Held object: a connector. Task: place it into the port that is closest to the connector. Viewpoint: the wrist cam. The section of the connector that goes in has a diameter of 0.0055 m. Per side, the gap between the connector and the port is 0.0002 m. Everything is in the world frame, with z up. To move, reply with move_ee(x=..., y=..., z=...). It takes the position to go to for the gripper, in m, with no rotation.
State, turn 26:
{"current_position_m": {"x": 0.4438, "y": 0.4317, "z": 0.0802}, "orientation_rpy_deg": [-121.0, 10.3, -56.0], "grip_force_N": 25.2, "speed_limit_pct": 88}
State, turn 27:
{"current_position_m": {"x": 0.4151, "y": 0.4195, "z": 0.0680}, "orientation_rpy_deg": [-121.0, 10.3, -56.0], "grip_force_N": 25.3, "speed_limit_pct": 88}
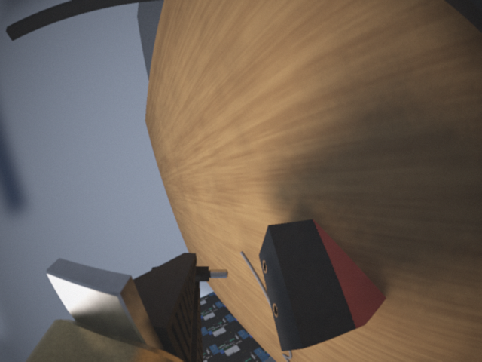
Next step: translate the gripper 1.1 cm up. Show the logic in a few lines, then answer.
Now at {"x": 0.4151, "y": 0.4195, "z": 0.0680}
Move by {"x": 0.0000, "y": 0.0000, "z": 0.0110}
x: 0.4151 + 0.0000 = 0.4151
y: 0.4195 + 0.0000 = 0.4195
z: 0.0680 + 0.0110 = 0.0790
Final answer: move_ee(x=0.4151, y=0.4195, z=0.0790)
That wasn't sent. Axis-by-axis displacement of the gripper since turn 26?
{"x": -0.0287, "y": -0.0122, "z": -0.0122}
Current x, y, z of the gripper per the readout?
{"x": 0.4151, "y": 0.4195, "z": 0.0680}
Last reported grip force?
25.3 N
